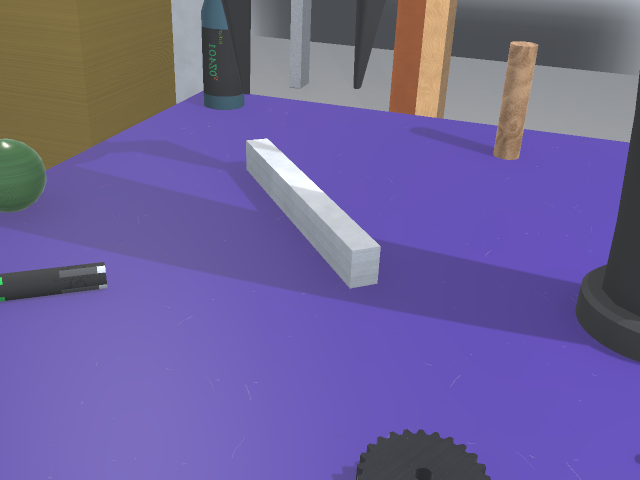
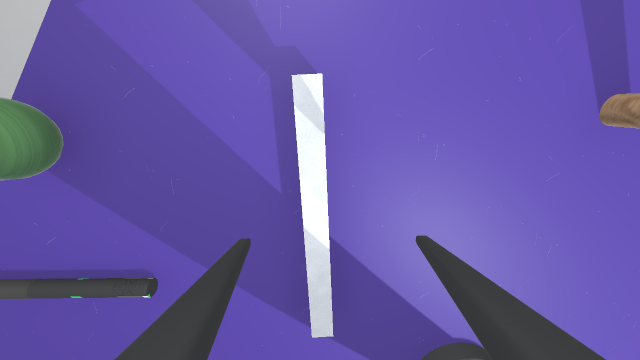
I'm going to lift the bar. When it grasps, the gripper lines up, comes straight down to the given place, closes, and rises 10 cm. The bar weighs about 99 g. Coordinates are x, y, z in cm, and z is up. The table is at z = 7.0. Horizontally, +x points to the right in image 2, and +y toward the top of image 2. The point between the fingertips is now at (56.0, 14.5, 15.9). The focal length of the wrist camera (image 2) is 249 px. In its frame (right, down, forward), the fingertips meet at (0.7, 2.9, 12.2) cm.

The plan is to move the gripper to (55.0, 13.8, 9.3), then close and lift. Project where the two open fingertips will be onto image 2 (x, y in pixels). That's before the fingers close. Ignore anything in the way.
(257, 201) and (366, 200)

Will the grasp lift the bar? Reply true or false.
true

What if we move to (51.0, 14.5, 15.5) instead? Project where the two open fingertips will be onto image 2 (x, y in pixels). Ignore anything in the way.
(150, 238) and (314, 236)

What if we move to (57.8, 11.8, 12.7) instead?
(293, 251) and (418, 248)

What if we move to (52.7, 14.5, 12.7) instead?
(206, 214) and (340, 212)

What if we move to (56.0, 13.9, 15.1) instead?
(255, 242) and (408, 240)
